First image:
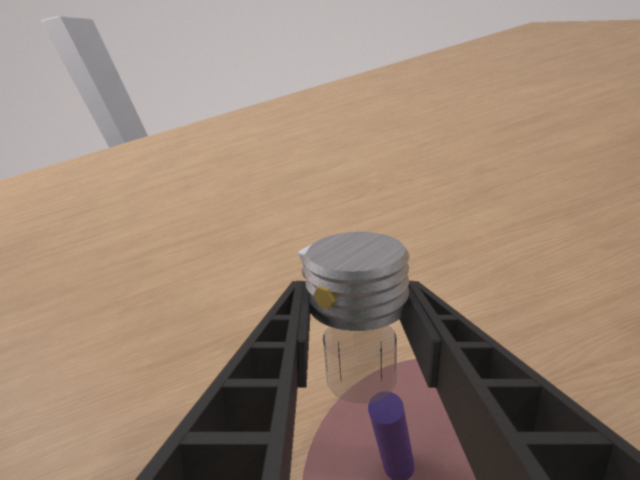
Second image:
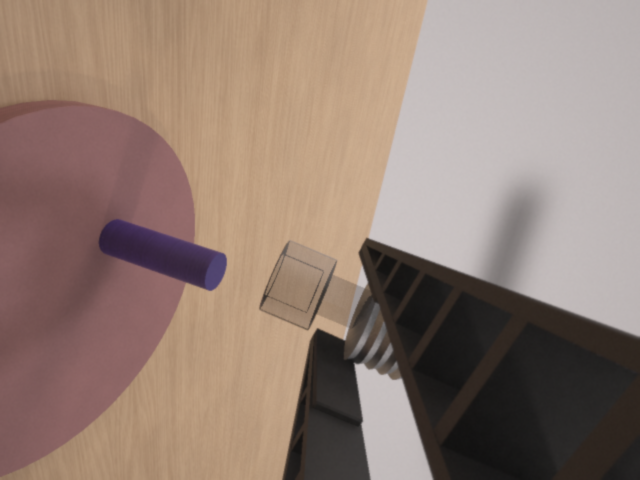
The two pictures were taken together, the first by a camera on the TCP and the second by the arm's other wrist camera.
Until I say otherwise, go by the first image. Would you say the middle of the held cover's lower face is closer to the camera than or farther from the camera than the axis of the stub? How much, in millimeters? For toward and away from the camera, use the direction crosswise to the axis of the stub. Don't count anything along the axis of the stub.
closer, 0.5 mm

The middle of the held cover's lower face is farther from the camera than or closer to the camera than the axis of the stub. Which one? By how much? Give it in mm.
closer, 0.5 mm

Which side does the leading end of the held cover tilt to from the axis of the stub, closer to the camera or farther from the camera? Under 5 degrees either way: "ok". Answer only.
closer

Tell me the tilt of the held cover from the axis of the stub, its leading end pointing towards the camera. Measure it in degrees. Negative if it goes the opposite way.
10

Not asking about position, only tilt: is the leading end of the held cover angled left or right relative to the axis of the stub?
left

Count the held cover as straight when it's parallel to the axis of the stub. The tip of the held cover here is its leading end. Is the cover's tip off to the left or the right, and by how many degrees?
The left, 9°

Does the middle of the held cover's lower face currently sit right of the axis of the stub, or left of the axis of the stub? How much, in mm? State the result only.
left, 6.5 mm
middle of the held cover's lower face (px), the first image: (361, 376)
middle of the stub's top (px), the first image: (385, 407)
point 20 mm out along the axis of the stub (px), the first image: (378, 376)
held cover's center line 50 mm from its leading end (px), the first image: (355, 257)
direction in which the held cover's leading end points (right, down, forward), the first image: [0.08, 0.92, 0.37]
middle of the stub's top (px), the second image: (216, 271)
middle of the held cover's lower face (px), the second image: (274, 274)
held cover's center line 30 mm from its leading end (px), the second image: (353, 307)
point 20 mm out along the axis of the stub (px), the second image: (265, 288)
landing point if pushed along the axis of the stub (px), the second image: (218, 255)
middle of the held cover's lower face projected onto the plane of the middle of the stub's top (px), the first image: (370, 411)

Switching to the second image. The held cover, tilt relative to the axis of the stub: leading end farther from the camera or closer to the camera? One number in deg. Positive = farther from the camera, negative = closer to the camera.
-13

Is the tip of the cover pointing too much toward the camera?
Yes

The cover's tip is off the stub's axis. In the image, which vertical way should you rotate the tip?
Down
